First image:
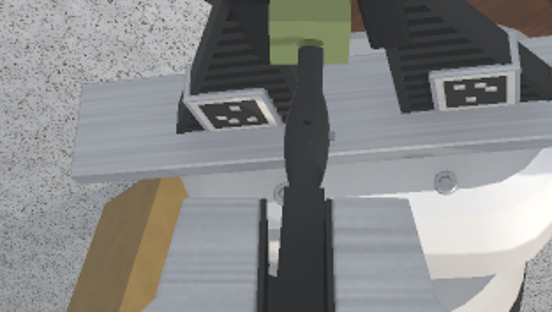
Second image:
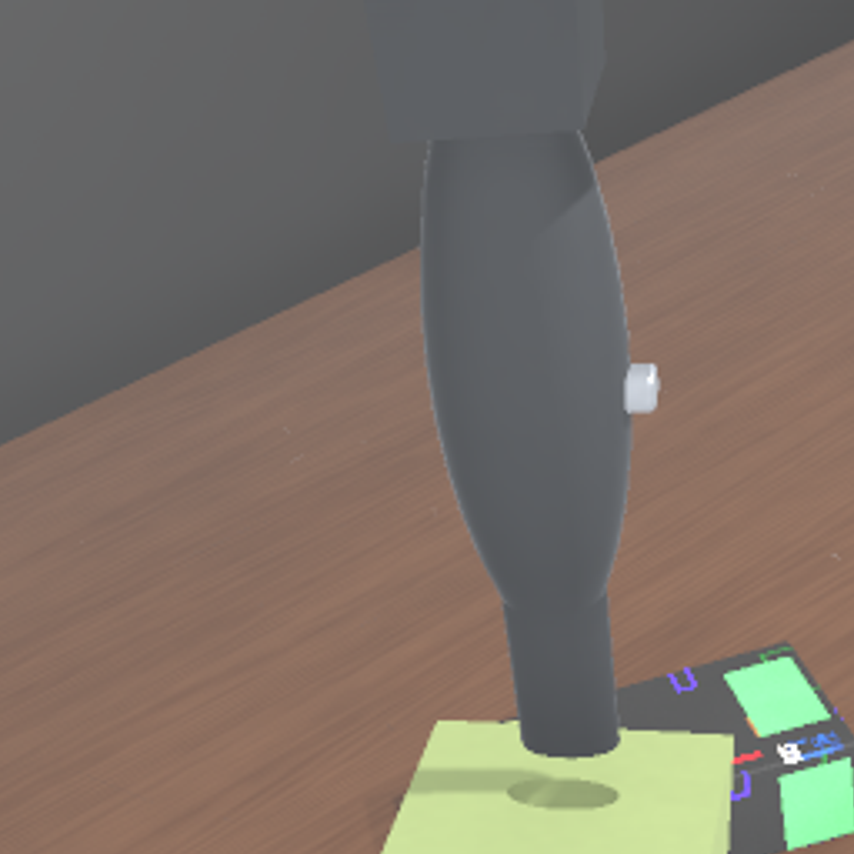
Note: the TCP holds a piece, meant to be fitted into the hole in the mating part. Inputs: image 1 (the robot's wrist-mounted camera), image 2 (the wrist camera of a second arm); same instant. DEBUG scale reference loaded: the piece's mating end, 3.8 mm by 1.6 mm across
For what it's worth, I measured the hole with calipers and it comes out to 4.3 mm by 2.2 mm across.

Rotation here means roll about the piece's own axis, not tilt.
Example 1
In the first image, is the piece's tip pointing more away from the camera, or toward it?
away

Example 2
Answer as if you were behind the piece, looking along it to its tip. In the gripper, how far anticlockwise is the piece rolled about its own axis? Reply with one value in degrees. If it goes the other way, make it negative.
0.2
